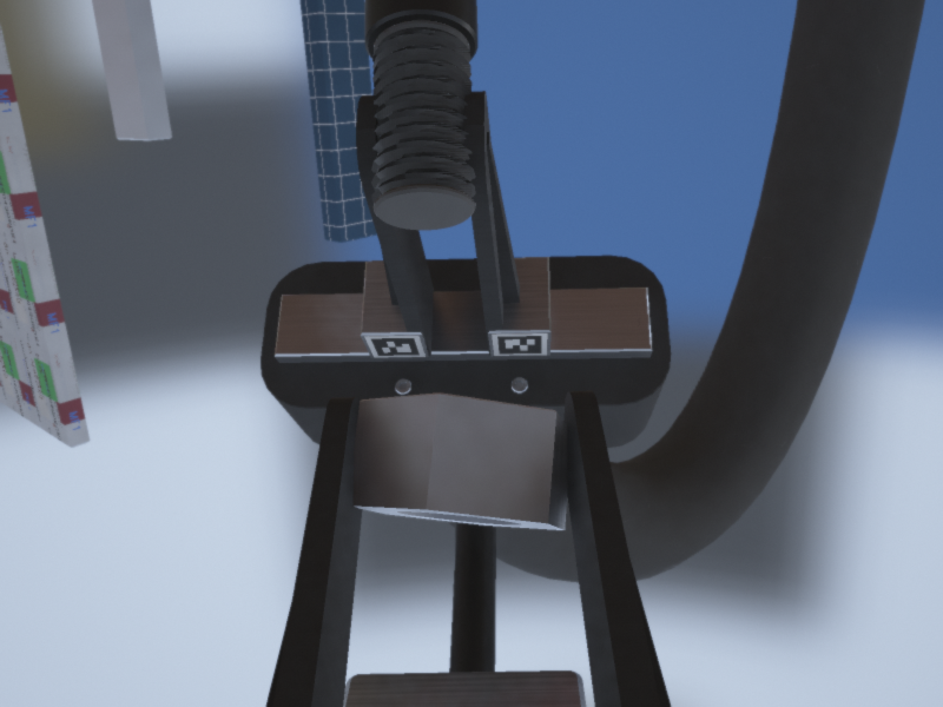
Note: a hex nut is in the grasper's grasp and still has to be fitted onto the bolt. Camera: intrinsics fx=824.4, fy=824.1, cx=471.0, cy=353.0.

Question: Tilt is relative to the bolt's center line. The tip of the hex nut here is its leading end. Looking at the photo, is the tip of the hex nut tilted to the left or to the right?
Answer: To the right.
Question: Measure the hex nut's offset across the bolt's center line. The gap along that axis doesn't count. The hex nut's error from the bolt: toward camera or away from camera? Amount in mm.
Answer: Toward camera, 10 mm.
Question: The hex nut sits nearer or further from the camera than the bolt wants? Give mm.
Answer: Nearer, 10 mm.
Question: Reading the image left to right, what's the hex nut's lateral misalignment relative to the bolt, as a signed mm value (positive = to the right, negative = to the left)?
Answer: +7 mm
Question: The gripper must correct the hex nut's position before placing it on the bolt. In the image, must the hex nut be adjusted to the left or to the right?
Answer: To the left
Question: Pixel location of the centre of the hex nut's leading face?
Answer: [469, 415]
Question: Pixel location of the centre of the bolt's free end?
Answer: [424, 212]
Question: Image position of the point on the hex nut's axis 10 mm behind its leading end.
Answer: [463, 475]
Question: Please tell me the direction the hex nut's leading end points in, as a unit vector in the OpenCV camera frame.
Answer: [0.10, -0.97, 0.24]
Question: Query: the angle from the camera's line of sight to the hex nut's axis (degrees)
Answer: 81
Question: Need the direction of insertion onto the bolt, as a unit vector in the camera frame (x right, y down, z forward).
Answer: [-0.03, -0.97, 0.23]
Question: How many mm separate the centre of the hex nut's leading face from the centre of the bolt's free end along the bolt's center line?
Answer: 41 mm
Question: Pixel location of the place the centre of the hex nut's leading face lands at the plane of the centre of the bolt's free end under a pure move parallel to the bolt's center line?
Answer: [463, 190]
